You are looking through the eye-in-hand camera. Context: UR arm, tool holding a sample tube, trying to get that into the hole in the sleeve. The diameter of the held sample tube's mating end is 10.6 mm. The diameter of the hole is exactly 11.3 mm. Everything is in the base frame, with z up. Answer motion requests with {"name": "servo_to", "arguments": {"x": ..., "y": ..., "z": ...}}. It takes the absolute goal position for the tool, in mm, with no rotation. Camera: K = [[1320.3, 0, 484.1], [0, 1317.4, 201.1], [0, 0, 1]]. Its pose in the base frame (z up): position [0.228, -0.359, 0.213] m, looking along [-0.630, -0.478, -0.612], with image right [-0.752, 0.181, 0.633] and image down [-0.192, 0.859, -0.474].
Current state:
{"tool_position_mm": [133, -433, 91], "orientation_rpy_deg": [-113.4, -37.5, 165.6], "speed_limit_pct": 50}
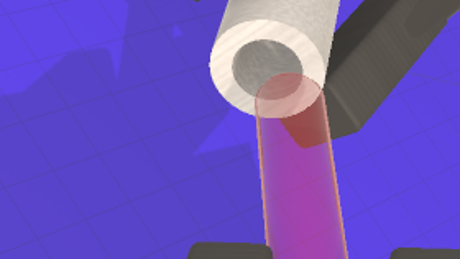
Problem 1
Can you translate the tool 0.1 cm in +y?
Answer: {"name": "servo_to", "arguments": {"x": 133, "y": -432, "z": 91}}
